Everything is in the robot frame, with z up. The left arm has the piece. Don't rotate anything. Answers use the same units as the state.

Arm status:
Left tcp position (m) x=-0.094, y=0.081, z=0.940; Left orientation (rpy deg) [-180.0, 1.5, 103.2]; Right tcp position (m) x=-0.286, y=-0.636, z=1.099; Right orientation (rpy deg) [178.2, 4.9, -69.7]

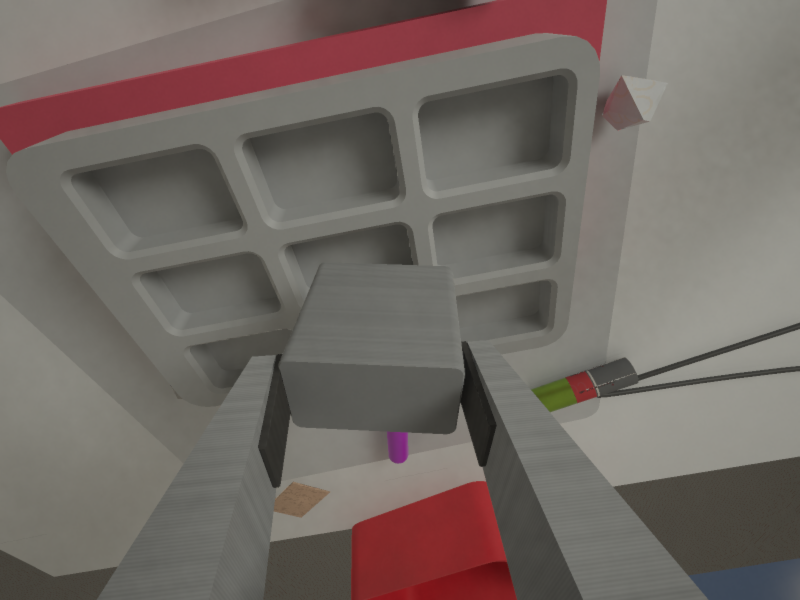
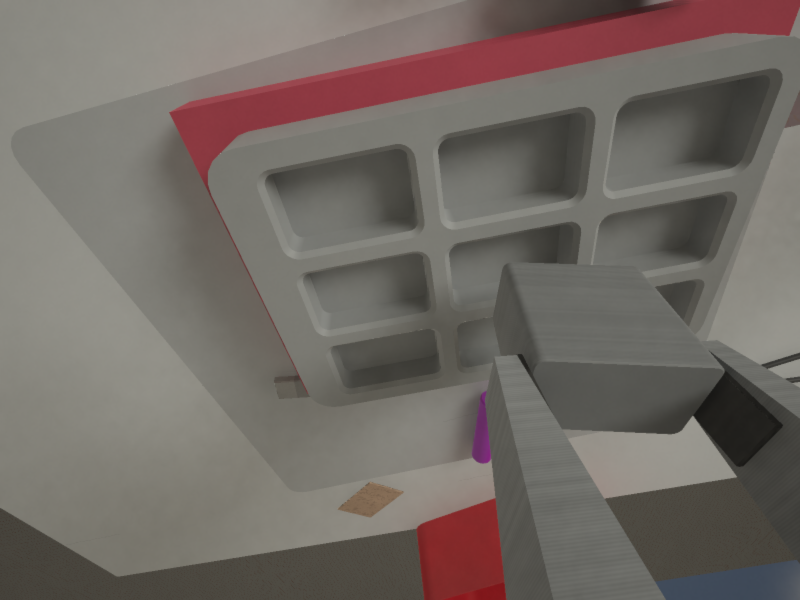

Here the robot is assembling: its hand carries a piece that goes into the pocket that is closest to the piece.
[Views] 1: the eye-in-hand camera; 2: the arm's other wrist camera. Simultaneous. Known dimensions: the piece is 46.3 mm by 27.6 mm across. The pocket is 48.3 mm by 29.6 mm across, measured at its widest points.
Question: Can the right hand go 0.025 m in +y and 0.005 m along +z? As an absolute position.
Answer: x=-0.286, y=-0.611, z=1.104
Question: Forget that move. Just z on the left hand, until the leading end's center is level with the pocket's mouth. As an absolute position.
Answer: x=-0.094, y=0.081, z=0.921
